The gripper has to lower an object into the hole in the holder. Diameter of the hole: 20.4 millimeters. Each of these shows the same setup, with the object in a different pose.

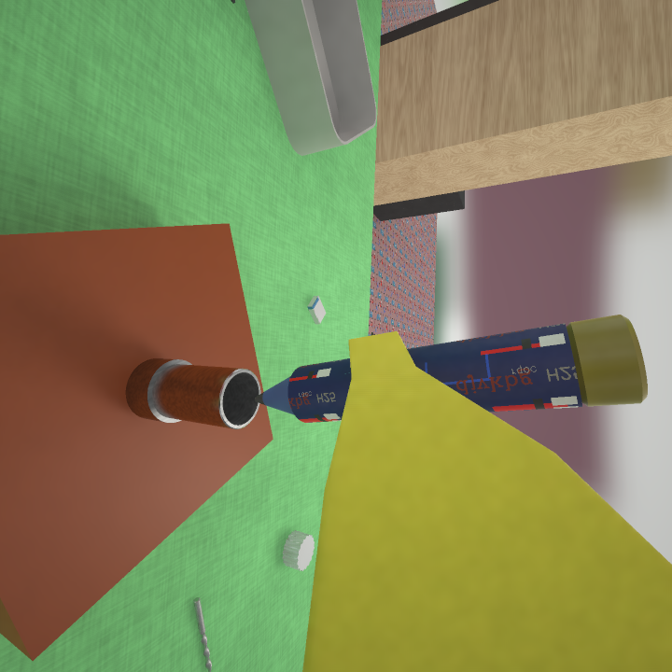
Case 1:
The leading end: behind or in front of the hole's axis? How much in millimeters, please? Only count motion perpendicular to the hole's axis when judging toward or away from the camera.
3.1 mm in front
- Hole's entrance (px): [242, 398]

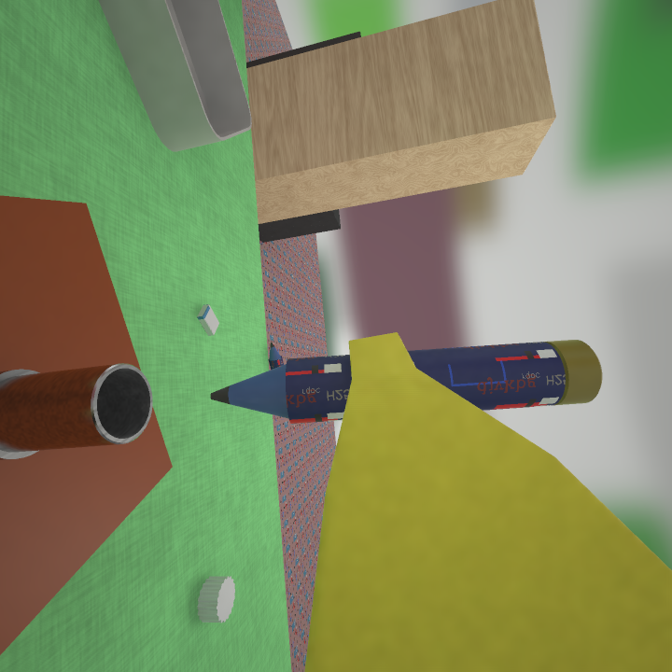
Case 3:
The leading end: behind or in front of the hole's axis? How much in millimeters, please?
4.5 mm behind
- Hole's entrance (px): [126, 402]

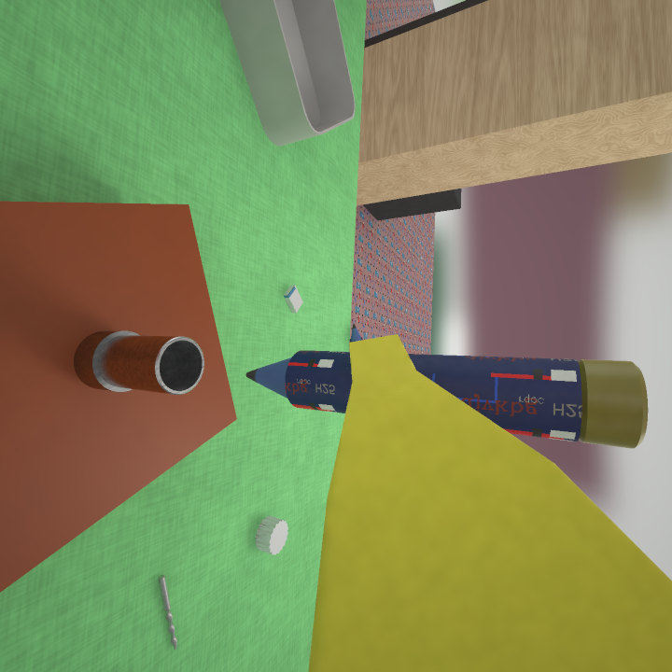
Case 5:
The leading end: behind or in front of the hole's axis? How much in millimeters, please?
1.1 mm behind
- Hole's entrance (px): [182, 365]

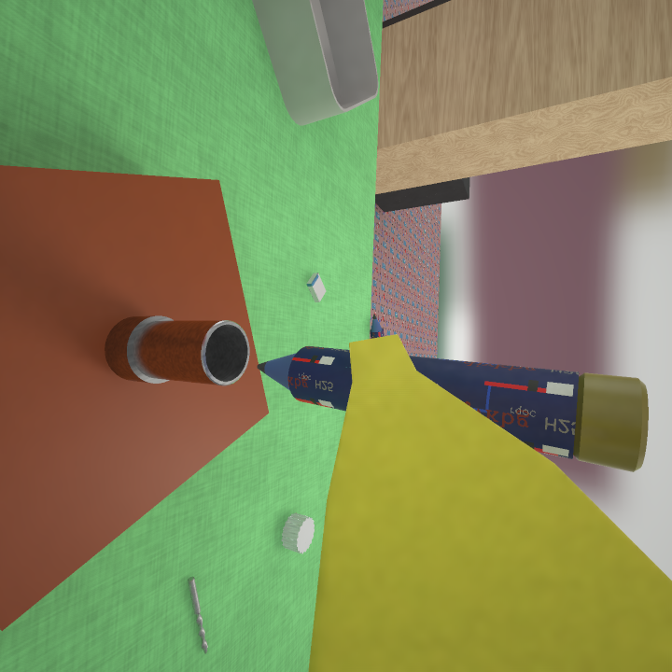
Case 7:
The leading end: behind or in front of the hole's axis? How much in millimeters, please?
10.7 mm behind
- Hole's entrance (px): [228, 352]

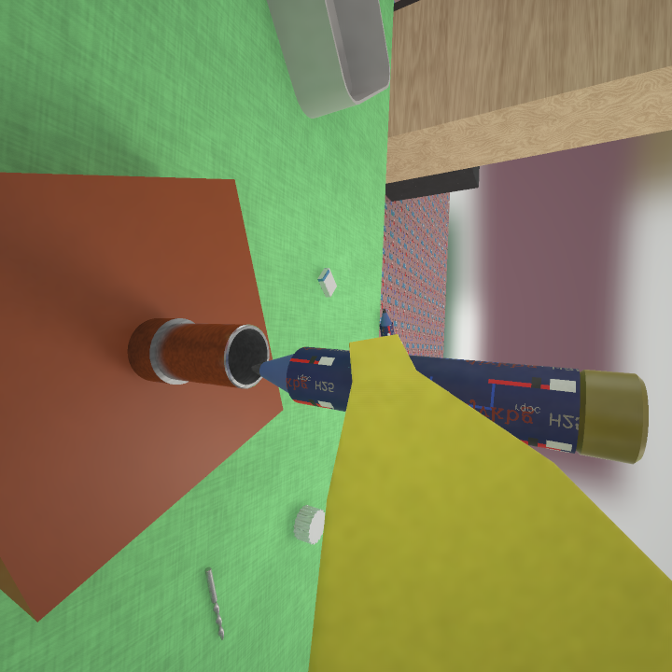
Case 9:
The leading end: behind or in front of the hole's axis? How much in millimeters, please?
2.6 mm behind
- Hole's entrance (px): [249, 356]

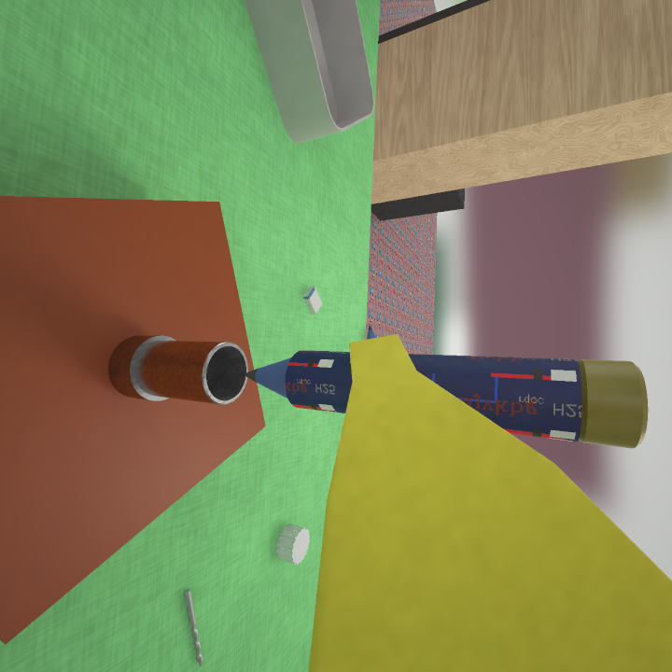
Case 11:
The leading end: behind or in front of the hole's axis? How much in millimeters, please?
0.0 mm
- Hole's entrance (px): [227, 373]

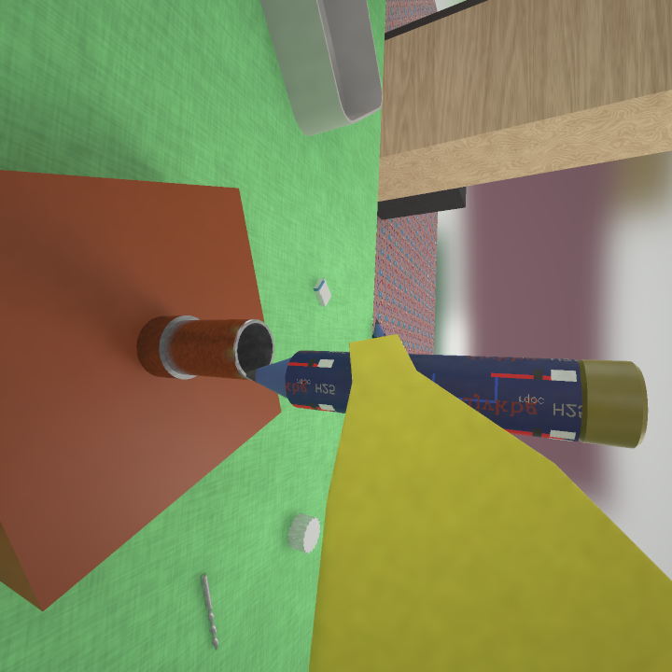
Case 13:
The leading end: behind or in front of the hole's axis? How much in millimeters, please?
6.1 mm in front
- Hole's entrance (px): [256, 349]

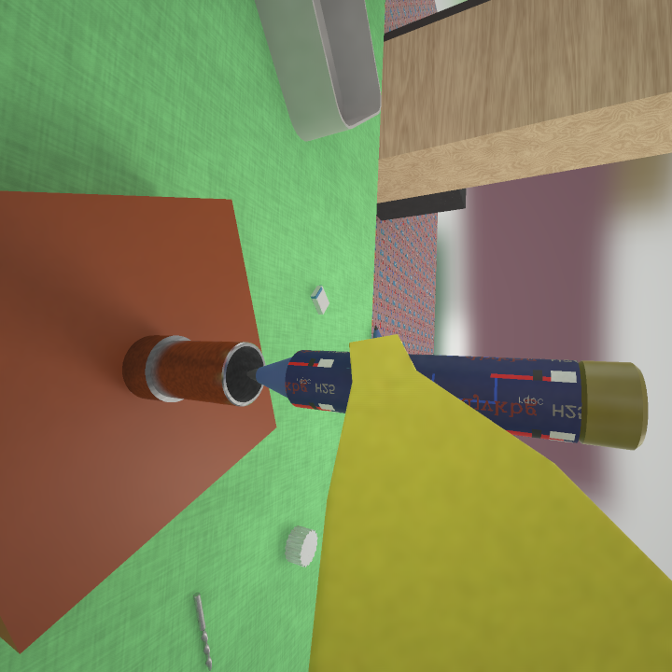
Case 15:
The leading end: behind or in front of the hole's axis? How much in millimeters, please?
0.1 mm in front
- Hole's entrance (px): [246, 374]
